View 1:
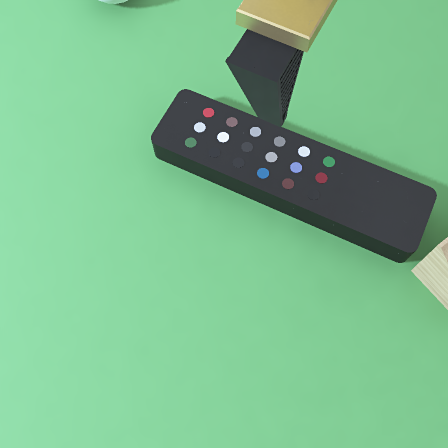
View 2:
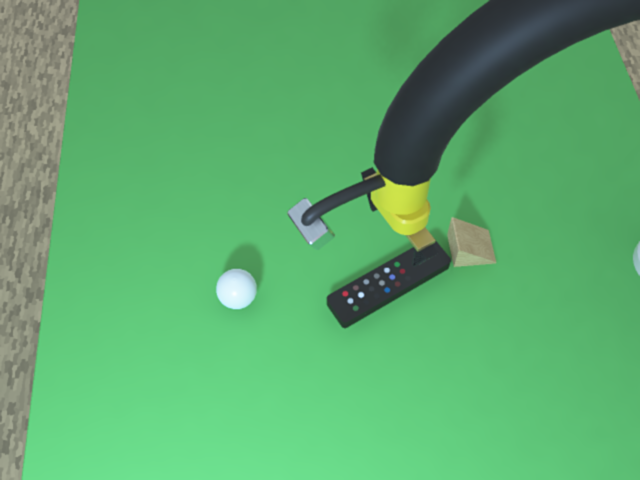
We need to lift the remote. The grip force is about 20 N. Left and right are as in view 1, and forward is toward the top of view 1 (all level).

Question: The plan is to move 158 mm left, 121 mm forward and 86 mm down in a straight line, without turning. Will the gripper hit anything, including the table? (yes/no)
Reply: yes
